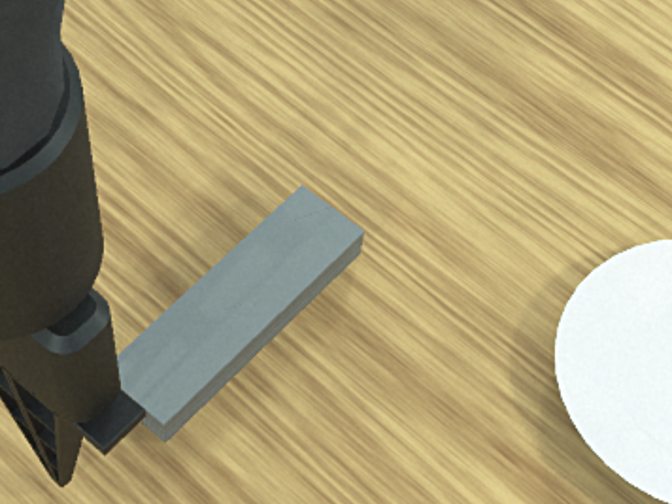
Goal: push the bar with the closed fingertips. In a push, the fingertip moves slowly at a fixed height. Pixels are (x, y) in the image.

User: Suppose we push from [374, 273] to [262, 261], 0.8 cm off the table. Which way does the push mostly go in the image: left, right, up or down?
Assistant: left

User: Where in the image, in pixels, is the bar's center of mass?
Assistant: [235, 310]

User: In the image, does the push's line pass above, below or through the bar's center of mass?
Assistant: Above it

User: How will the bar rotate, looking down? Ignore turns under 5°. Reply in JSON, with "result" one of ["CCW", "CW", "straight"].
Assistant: {"result": "CCW"}
